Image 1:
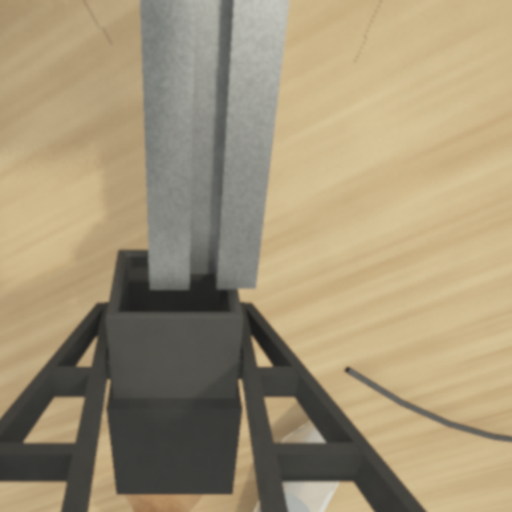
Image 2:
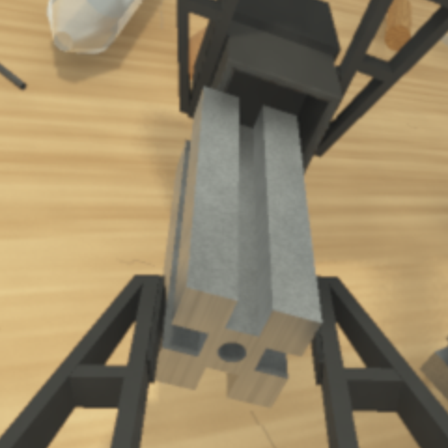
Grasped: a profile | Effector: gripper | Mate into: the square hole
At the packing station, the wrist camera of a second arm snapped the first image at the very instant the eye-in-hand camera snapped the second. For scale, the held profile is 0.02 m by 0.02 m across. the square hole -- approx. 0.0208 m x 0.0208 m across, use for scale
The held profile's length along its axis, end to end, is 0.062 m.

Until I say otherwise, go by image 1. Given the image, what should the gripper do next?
Shift the profile 5 mm left and 4 mm to the near side. Then guide it straight in.
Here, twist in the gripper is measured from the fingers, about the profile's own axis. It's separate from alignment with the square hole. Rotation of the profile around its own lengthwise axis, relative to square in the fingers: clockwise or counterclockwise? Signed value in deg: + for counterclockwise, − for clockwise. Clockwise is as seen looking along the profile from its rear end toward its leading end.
-19
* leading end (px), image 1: (200, 262)
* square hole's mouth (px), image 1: (174, 279)
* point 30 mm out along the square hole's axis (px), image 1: (174, 126)
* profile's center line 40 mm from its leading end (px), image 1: (208, 42)
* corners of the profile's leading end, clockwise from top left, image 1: (152, 239), (243, 238), (256, 289), (149, 289)
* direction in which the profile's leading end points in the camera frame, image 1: [0.00, 0.80, 0.60]
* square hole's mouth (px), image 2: (263, 131)
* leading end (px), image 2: (234, 142)
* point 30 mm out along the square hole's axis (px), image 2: (267, 212)
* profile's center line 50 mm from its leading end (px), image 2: (232, 300)
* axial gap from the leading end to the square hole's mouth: 2 mm
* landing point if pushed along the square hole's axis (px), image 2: (234, 138)
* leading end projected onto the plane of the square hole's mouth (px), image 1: (199, 269)
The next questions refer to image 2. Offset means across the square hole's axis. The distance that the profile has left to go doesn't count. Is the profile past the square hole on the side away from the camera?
Yes
